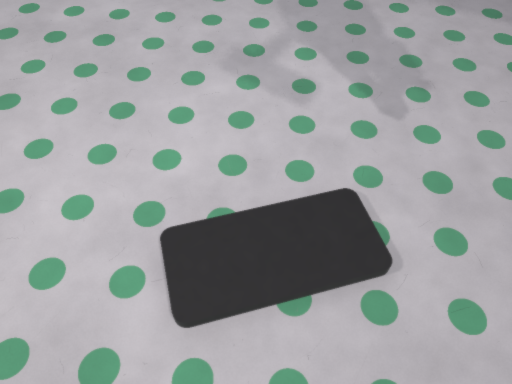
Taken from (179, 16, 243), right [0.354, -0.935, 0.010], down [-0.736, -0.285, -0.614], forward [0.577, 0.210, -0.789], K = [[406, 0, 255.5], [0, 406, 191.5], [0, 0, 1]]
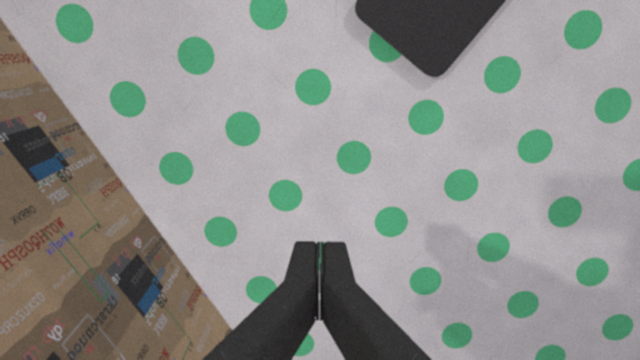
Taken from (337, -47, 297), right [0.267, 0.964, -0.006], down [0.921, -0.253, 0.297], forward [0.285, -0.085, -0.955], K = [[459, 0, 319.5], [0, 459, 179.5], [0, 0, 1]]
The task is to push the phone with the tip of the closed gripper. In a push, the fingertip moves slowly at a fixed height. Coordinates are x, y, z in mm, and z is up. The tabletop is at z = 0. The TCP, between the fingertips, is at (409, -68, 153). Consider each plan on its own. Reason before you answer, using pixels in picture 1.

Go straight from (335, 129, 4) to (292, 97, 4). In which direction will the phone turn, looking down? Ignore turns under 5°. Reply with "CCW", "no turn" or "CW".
Center of mass: (274, 250)
Path: (185, 191) to (198, 251)
Looking along the push, its line passes 49 mm right of the center of mass.
Pushing on the right turns it counterclockwise.
Answer: CCW

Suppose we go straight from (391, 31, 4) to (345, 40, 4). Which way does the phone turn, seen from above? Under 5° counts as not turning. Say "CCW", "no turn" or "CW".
Center of mass: (274, 250)
Path: (332, 173) to (303, 215)
Looking along the push, its line passes 3 mm left of the center of mass.
The fingertip meets that side 48° from head-on, so it slides along it, and the force ends up left of the center of mass.
That turns it clockwise.
Answer: CW

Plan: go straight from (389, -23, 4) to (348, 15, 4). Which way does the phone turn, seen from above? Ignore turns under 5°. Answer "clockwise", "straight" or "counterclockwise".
Center of mass: (274, 250)
Path: (401, 195) to (338, 222)
The line of the push goes through the center of mass.
That leaves almost no lever to turn it.
Answer: straight

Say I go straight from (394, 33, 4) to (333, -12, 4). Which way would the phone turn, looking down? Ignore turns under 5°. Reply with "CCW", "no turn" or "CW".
Center of mass: (274, 250)
Path: (330, 170) to (372, 252)
Looking along the push, its line passes 63 mm left of the center of mass.
Pushing on the left turns it clockwise.
Answer: CW
